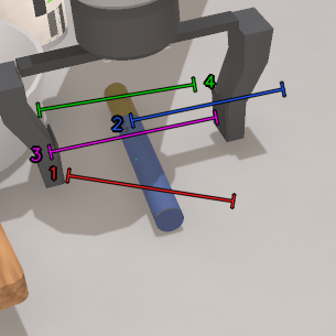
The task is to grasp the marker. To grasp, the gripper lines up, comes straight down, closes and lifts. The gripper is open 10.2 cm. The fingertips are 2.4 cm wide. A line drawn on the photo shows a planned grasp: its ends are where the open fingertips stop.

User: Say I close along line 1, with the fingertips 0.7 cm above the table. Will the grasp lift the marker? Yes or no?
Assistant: Yes
